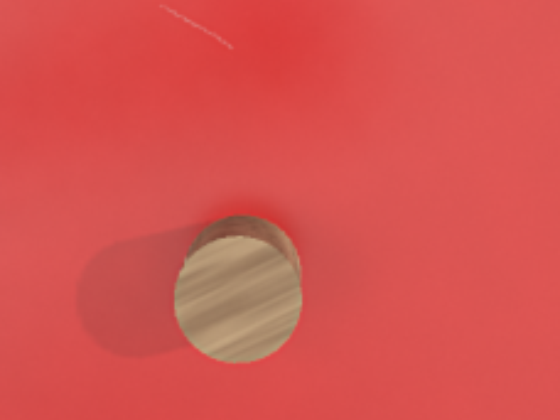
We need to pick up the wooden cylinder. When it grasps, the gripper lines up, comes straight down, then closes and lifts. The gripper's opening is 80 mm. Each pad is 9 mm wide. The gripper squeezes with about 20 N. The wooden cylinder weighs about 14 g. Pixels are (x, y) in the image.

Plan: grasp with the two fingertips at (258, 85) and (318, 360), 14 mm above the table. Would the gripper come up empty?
Yes.
